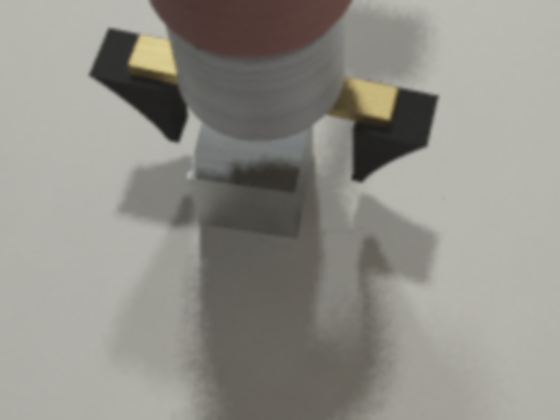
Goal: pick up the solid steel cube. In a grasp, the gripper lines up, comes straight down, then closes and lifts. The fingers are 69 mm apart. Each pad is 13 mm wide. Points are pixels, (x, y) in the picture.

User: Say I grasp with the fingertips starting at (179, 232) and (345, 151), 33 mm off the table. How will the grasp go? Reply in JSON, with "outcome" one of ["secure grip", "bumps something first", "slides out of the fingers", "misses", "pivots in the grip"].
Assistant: {"outcome": "slides out of the fingers"}
